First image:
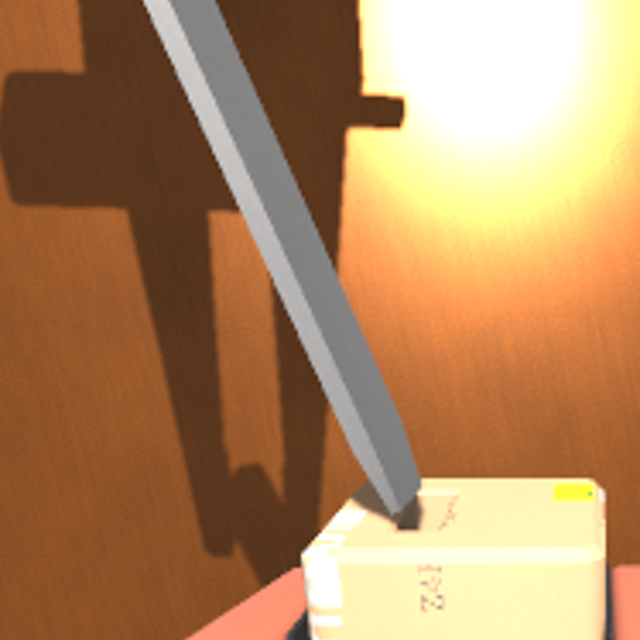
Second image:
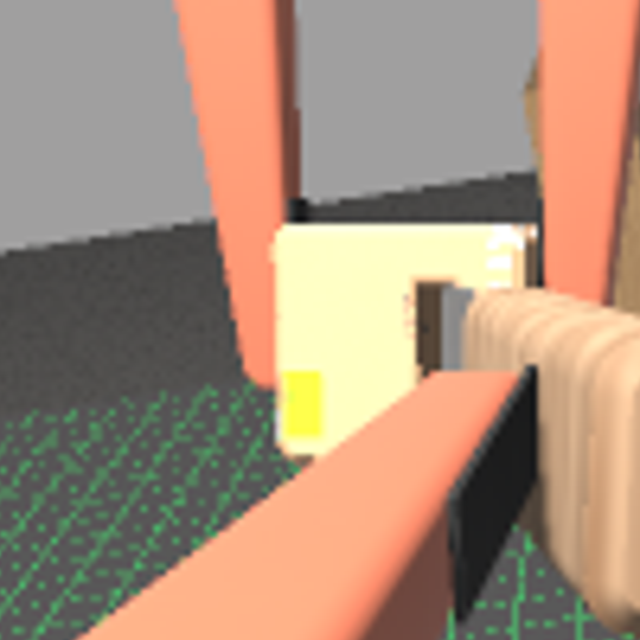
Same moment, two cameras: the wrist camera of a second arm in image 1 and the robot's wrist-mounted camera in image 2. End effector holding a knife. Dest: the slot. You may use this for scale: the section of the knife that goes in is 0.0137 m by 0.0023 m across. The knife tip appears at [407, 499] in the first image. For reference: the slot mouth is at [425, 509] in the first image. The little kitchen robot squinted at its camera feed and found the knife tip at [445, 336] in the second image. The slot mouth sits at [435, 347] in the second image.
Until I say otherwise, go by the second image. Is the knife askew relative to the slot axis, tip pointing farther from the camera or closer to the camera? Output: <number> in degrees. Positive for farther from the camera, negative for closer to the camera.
20
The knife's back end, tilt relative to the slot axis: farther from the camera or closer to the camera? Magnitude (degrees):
closer, 20 deg
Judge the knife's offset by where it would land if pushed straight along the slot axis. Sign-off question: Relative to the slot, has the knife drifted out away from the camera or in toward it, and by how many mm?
In toward the camera, 2.0 mm
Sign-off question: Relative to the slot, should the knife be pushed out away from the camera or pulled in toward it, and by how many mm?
Out away from the camera, 2.0 mm
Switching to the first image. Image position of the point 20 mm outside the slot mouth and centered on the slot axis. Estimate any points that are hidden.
[414, 336]
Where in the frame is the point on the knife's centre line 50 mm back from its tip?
[204, 52]
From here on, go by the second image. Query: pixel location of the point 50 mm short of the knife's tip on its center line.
[496, 370]
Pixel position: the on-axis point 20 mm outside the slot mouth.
[389, 353]
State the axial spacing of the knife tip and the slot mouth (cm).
0.16 cm
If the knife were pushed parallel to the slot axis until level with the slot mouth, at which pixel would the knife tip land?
[449, 336]
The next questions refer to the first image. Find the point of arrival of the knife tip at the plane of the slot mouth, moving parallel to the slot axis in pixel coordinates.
[408, 512]
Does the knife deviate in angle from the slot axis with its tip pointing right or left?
right
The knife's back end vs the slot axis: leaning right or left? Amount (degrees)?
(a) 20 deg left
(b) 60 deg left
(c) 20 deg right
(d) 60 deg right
a
